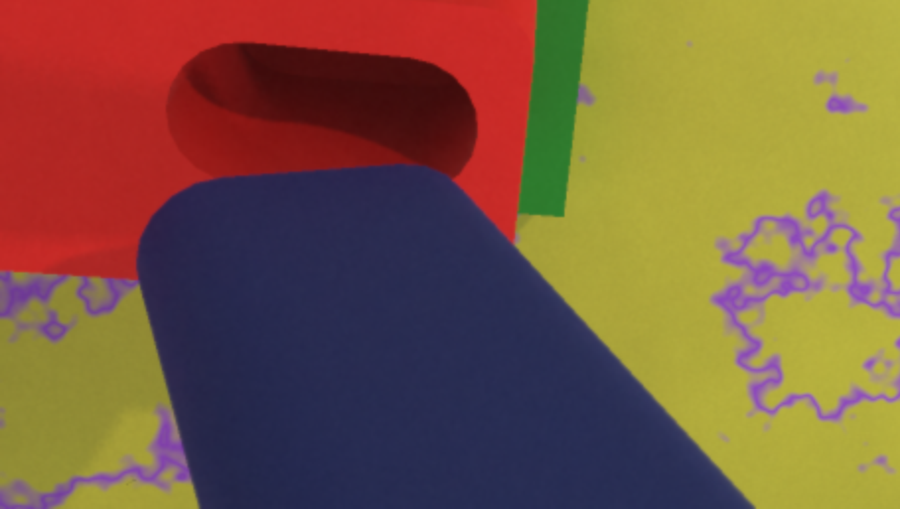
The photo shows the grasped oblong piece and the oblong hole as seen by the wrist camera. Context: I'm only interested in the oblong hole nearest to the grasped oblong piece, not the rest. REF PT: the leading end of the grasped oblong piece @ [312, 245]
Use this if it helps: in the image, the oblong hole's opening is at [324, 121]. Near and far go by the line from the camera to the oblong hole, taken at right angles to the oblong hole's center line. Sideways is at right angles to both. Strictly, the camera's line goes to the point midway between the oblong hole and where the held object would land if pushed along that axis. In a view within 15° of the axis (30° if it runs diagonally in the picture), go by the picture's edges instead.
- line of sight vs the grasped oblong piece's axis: 20.9°
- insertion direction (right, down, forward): [-0.15, -0.29, 0.94]
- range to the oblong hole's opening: 23.0 cm
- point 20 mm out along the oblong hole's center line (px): [301, 177]
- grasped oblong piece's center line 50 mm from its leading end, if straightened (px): [234, 470]
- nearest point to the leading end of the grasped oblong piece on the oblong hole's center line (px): [297, 189]
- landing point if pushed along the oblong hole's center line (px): [337, 172]

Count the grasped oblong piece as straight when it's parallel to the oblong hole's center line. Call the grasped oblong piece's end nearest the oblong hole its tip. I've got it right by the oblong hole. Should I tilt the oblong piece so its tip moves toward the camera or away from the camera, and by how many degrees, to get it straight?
Tip toward the camera, 11.1°

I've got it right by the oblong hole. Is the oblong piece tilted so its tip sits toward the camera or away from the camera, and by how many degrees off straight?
Tip away from the camera, 11.1°

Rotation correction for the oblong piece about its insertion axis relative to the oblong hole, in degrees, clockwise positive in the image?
+3.8

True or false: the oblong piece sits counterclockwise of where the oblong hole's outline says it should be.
True.

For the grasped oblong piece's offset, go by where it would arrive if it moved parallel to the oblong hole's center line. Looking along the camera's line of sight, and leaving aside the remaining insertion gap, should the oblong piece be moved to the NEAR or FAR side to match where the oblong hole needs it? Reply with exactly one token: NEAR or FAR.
NEAR

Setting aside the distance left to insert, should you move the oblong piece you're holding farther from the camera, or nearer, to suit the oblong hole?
Nearer

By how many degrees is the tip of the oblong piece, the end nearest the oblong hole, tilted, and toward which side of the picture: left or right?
14.9° to the left
